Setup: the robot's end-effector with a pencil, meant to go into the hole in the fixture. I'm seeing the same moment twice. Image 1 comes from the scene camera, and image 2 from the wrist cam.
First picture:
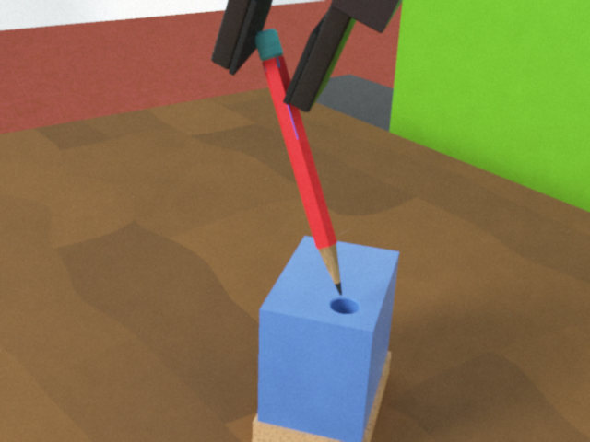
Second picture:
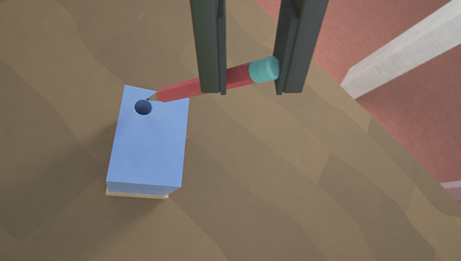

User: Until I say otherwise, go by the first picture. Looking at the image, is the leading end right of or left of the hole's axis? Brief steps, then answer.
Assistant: Leading end at [341, 295], hole at [344, 305]
Gap along the axis ≈ 6.2 mm
Pushed straight in, it lands at [340, 308]
Its miss has a component of 4.6 px left
Scale that way ≈ 2.62 px/mm
Offset = 4.6 / 2.62 = 1.8 mm
=> Left
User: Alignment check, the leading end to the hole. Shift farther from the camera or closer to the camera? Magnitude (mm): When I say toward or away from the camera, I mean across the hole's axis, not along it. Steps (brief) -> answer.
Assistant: The first picture: leading end at [341, 295], hole at [344, 305]
The second picture: leading end at [146, 99], hole at [143, 107]
Let g be the gap along the axis, d the offset away from the first picture's camera, and s the offset to the right in the first picture
s ≈ -1.7 mm
In the first picture it looks 3.7 mm out along the axis: 0.84 g + 0.55 d = 3.7
In the second picture it looks 5.3 mm out along the axis: 0.41 g - 0.89 d - 0.22 s = 5.3
Solving: g = 6.2 mm, d = -2.7 mm
=> Farther, 2.7 mm
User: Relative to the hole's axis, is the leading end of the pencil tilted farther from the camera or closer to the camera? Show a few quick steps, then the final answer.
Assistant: If it were straight, the pencil would be seen about 58° from end-on
It's seen about 75° from end-on
Its tail end leans 75 - 58 = 17° farther from the camera, so its leading end points closer to the camera
=> Closer
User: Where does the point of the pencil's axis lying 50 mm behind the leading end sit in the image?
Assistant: [304, 168]
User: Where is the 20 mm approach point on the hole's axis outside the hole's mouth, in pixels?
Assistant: [348, 260]
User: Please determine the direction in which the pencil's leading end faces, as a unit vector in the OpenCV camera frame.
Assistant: [0.28, 0.95, 0.13]
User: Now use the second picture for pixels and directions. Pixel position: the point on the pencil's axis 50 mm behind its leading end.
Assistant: [192, 88]
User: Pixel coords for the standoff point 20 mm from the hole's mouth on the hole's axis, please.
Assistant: [146, 93]
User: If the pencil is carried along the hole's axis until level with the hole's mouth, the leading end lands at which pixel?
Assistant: [145, 103]
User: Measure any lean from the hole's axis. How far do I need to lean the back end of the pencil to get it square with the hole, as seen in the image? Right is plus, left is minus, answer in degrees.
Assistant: -24°
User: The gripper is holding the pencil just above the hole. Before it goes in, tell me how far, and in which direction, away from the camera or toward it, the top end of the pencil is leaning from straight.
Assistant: 11 degrees, toward the camera
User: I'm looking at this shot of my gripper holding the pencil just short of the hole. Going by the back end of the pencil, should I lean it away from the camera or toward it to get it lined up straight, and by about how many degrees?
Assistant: Away from the camera, 11°
